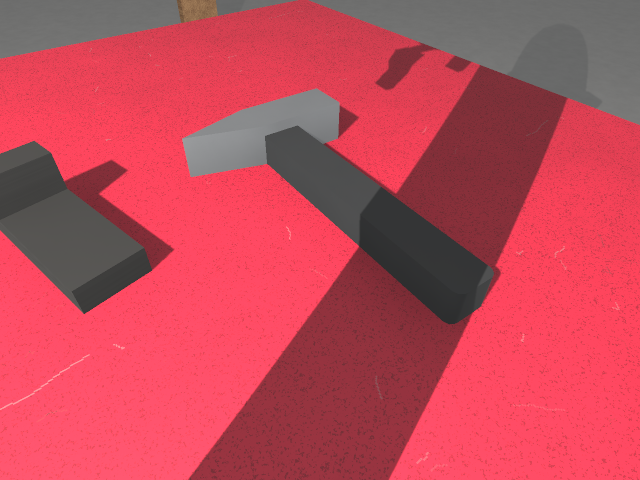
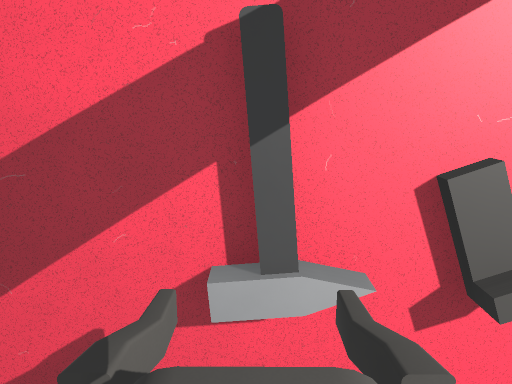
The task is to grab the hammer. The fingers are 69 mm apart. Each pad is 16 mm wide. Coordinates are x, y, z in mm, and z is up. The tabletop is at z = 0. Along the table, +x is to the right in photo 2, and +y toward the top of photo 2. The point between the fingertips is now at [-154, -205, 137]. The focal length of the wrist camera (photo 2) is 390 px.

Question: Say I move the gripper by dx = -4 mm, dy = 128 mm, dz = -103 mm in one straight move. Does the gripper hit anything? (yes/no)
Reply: no

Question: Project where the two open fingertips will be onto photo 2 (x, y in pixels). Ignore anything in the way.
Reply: [194, 34] and [305, 34]

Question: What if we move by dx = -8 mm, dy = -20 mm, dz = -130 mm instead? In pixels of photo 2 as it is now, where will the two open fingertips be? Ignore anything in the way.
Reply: [201, 245] and [291, 245]

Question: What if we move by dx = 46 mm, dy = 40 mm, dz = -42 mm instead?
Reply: [278, 195] and [412, 196]
